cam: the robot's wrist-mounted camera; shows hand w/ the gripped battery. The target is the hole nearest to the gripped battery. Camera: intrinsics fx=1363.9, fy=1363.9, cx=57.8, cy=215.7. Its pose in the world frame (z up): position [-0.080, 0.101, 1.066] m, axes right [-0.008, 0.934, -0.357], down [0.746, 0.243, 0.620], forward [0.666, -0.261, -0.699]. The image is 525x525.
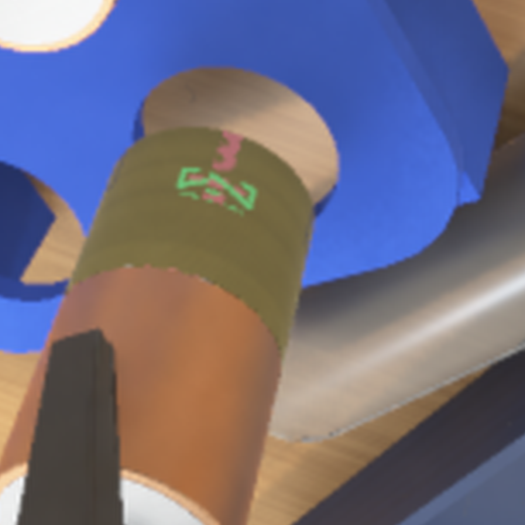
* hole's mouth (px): (233, 155)
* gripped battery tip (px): (210, 205)
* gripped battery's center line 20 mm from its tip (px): (174, 322)
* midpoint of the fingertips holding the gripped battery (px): (131, 447)
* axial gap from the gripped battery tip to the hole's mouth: 11 mm
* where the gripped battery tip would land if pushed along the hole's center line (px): (233, 154)
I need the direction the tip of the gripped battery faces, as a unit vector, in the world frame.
[-0.05, -0.08, -1.00]
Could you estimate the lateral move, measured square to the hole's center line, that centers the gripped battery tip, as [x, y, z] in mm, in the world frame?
[0.2, -0.1, 0.0]
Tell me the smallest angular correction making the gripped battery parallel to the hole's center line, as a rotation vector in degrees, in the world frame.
[5, -3, 0]
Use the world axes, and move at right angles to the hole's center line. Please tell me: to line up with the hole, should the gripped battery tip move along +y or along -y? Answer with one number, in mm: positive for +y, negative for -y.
0
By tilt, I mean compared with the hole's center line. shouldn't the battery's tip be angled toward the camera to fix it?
no
